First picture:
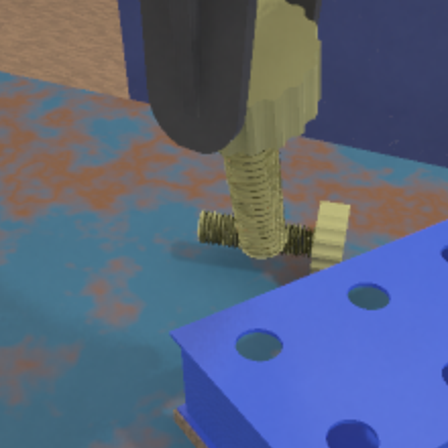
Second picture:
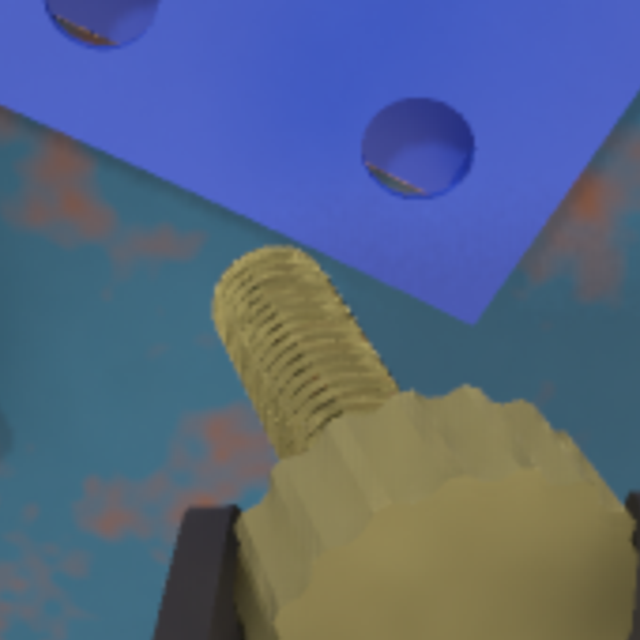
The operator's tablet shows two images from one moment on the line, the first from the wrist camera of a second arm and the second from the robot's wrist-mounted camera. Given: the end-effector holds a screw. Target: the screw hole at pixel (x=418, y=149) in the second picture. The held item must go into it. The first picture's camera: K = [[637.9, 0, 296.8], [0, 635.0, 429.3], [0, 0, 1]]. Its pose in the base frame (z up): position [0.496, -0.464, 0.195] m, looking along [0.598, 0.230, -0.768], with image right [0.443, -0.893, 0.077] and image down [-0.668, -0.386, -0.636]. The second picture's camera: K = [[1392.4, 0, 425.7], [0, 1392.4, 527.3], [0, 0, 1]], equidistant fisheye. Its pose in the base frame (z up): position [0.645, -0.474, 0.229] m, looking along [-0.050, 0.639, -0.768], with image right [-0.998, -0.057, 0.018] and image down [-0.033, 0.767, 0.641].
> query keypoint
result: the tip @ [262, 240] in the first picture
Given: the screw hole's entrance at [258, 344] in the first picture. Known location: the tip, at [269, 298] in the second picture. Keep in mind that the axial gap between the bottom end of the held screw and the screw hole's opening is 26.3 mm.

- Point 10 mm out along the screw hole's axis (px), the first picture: [259, 322]
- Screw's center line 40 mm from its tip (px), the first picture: [249, 145]
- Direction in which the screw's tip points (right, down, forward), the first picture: [0.03, 0.37, 0.93]
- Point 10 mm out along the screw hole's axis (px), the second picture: [419, 179]
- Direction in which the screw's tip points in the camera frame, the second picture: [-0.34, -0.58, 0.74]
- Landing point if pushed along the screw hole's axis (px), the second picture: [283, 207]
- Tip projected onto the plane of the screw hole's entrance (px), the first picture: [260, 303]
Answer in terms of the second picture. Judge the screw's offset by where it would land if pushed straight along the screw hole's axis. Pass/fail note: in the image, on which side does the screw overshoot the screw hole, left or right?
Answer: Left
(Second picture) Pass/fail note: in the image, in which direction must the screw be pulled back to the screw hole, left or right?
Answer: Right
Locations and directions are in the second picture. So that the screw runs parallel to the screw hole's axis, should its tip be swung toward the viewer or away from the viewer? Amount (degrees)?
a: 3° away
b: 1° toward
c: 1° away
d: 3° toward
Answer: d
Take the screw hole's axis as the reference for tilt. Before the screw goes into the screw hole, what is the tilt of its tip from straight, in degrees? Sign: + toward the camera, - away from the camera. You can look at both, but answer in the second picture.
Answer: -3°
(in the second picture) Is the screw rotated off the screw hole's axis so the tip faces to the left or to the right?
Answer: Left
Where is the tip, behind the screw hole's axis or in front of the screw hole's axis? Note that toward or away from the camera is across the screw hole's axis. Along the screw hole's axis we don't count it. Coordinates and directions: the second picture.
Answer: Behind
